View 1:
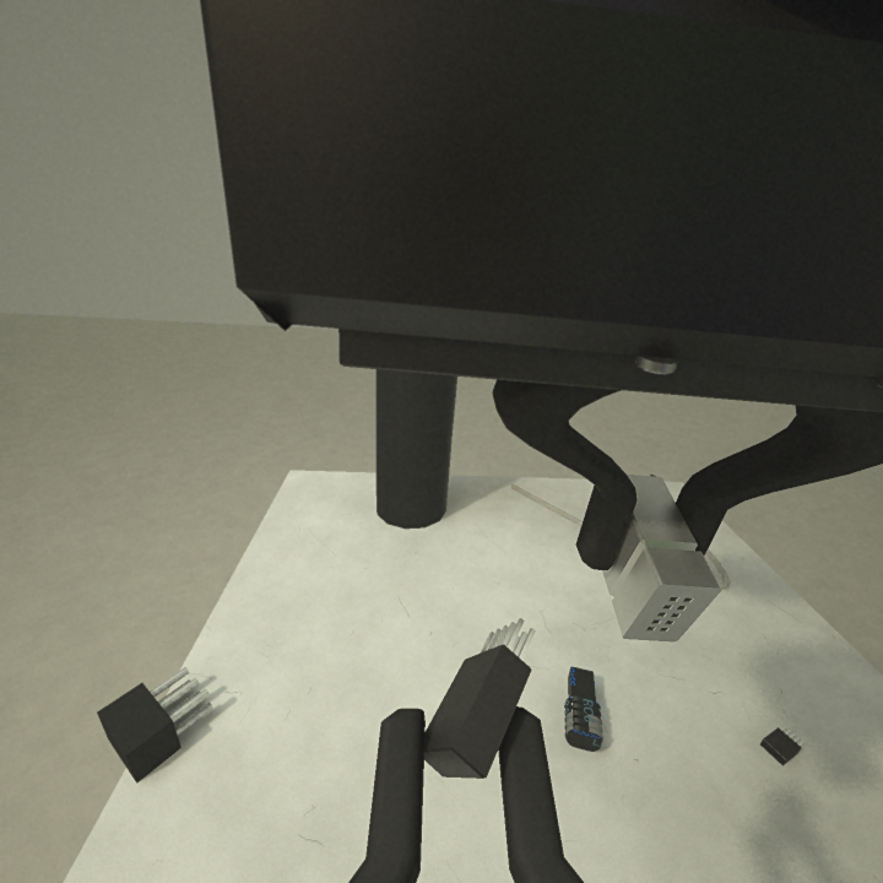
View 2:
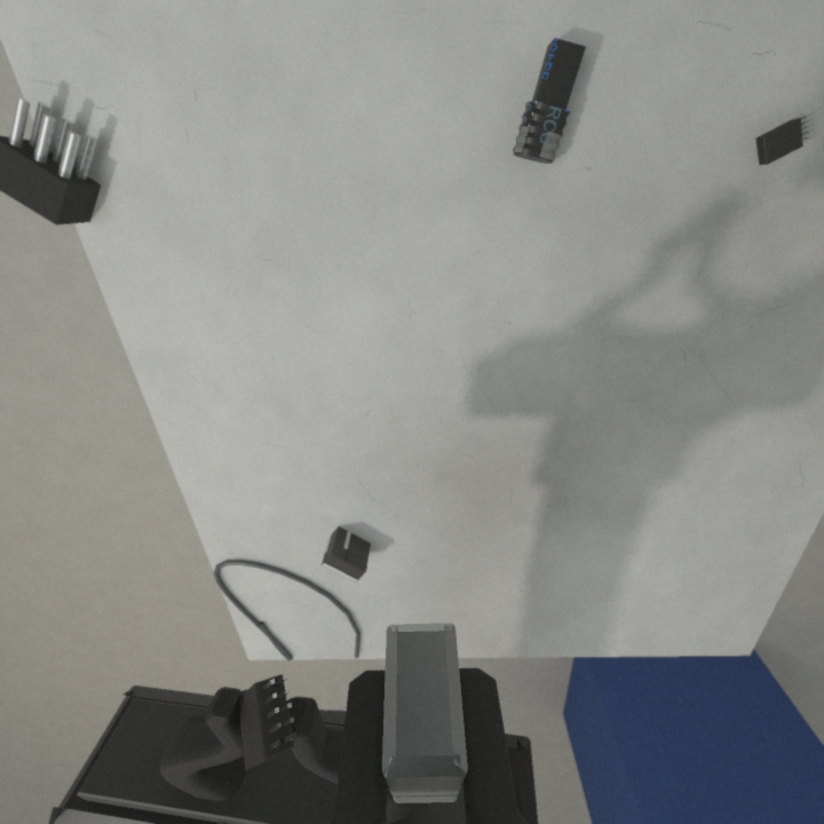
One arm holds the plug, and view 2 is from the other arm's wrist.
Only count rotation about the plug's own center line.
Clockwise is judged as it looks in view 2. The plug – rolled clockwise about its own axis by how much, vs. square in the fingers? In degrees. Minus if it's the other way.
-31
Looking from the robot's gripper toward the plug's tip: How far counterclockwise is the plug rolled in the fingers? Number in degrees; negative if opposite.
-31
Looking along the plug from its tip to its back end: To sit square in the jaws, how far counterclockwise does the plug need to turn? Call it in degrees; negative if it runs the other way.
-31
